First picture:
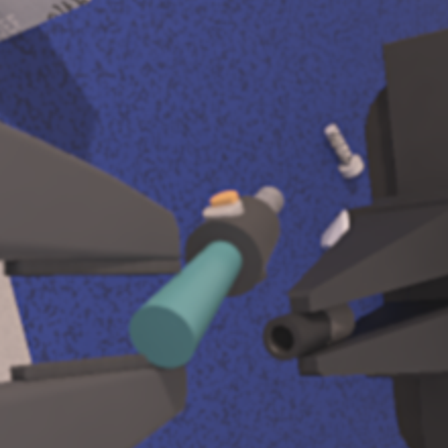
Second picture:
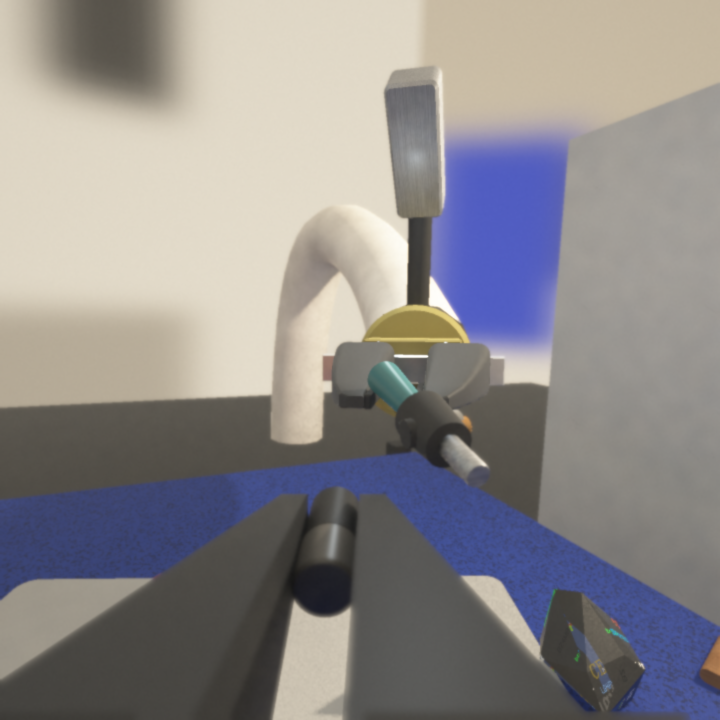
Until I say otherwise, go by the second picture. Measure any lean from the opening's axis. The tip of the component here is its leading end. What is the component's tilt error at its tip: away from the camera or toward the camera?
The tip is off by 15° away from the camera.
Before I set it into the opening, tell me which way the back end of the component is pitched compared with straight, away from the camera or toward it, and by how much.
Toward the camera by 15°
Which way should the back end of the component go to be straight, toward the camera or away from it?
Away from the camera, by 15°.
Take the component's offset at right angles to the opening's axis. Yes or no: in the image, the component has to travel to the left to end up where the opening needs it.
Yes
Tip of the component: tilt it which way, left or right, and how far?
16° to the left
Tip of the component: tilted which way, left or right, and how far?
16° to the right
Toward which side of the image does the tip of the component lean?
Right
